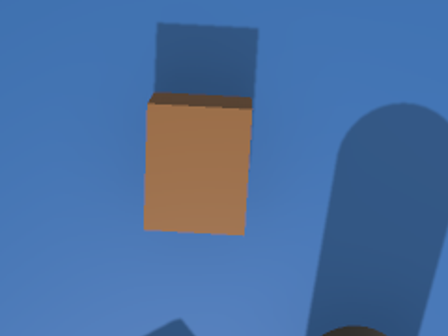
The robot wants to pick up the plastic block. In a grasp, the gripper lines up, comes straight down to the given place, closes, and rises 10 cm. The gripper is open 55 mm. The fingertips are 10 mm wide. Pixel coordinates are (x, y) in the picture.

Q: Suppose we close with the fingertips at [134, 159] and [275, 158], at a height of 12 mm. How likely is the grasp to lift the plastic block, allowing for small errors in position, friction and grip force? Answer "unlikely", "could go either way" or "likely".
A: likely
